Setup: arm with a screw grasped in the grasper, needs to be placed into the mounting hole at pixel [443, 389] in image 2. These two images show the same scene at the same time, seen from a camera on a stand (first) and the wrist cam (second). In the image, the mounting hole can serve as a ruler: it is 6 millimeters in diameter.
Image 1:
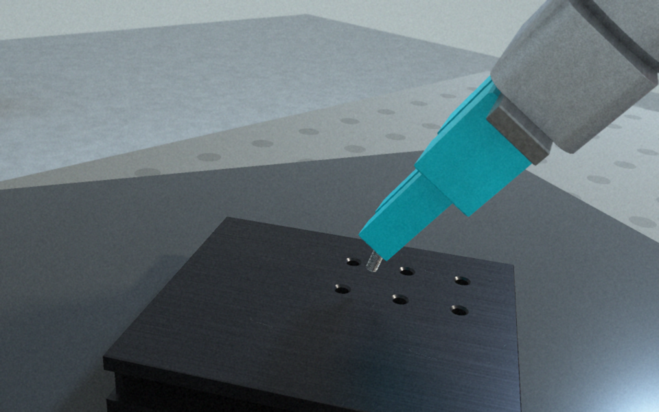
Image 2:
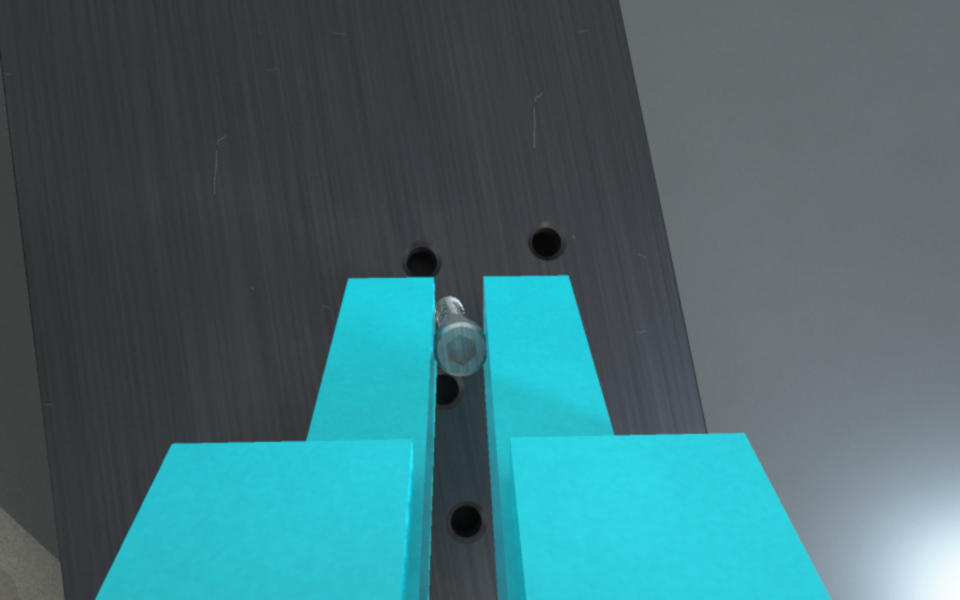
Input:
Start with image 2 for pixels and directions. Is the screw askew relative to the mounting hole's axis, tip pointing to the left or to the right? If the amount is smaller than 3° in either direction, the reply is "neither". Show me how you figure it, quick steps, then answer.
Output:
Tip at (448, 309)
30 mm back along its center line: (460, 347)
If it were straight, that would be at (462, 286)
The difference has a component of 0.8 px to the left
At about 7.07 px/mm, that's 0.8 / 7.07 = 0.1 mm
Its tail end leans asin(0.1 / 30) = 0° that way
=> neither

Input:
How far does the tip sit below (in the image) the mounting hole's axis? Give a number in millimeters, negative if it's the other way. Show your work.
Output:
Tip at (448, 309), mounting hole at (443, 389)
Gap along the axis ≈ 11.0 mm
Pushed straight in, it lands at (444, 315)
Its miss has a component of 73.6 px toward the top of the picture
Scale that way ≈ 5.23 px/mm
Offset = 73.6 / 5.23 = 14.1 mm
=> -14.1

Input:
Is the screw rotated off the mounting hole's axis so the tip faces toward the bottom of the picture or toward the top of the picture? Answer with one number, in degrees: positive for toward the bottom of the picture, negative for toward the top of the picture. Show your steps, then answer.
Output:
Tip at (448, 309)
30 mm back along its center line: (460, 347)
If it were straight, that would be at (462, 286)
The difference has a component of 60.1 px toward the bottom of the picture
At about 7.06 px/mm, that's 60.1 / 7.06 = 8.5 mm
Its tail end leans asin(8.5 / 30) = 16° that way, so its tip points toward the top of the picture
=> -16
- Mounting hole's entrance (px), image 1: (399, 299)
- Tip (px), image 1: (371, 268)
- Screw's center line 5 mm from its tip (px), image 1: (375, 259)
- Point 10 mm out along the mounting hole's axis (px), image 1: (402, 279)
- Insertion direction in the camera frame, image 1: [-0.07, 0.91, 0.41]
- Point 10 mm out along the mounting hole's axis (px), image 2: (447, 389)
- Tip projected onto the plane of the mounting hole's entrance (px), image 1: (368, 290)

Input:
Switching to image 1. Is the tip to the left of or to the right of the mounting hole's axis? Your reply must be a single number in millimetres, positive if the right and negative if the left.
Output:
-13.6

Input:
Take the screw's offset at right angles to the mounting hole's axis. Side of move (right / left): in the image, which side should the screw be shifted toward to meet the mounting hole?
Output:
Right
